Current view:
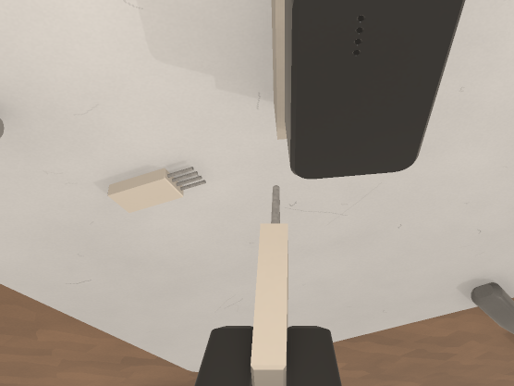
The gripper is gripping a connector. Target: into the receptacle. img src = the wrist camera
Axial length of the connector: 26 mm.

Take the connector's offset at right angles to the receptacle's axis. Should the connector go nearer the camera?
Yes
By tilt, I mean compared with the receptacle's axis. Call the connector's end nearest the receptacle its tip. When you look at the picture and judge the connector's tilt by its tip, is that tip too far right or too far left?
The tip is too far right.
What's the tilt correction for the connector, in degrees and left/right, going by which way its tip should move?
3.9° left
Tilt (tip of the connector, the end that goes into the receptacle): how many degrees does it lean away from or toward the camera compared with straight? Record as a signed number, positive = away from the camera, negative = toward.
14.1°
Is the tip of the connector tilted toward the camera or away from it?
away
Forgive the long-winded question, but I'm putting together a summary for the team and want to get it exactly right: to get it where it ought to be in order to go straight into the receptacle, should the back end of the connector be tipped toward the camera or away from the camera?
Away
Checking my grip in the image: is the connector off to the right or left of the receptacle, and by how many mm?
Left, 17 mm
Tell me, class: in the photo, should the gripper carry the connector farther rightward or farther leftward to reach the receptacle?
It should carry it farther rightward.
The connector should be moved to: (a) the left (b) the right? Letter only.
b
